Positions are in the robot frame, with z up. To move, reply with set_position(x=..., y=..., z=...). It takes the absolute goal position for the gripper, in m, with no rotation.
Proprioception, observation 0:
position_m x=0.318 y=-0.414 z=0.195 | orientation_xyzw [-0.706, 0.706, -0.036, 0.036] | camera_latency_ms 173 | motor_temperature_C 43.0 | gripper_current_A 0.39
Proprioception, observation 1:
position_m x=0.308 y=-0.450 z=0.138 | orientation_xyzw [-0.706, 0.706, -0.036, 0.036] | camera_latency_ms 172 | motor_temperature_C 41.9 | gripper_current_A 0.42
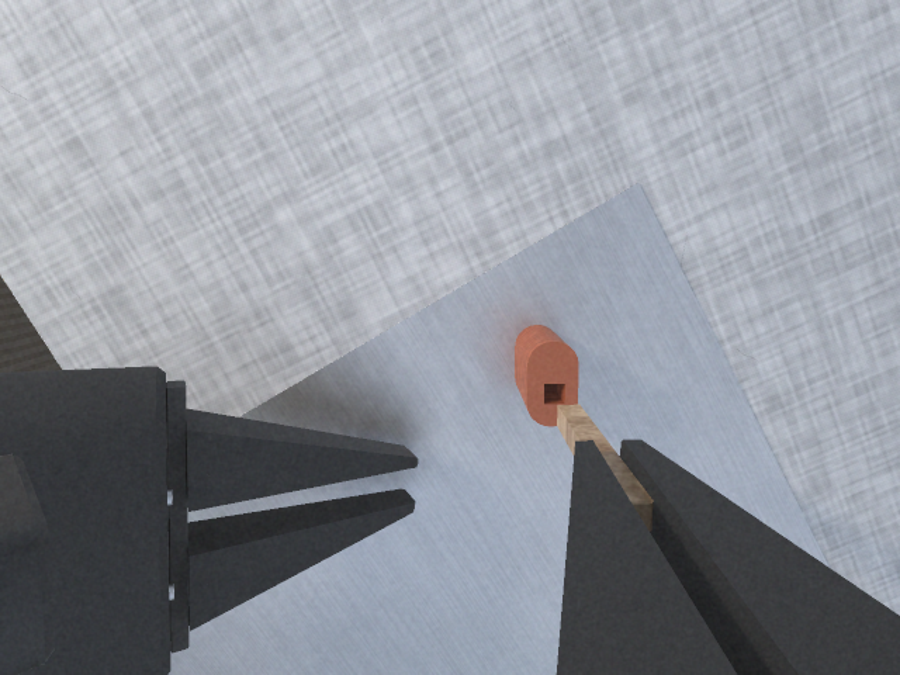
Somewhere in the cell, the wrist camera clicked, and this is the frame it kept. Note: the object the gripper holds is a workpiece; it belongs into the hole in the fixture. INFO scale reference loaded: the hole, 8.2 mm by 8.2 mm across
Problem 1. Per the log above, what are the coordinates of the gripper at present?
x=0.308 y=-0.450 z=0.138
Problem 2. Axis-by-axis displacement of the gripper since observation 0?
x=-0.010 y=-0.036 z=-0.057
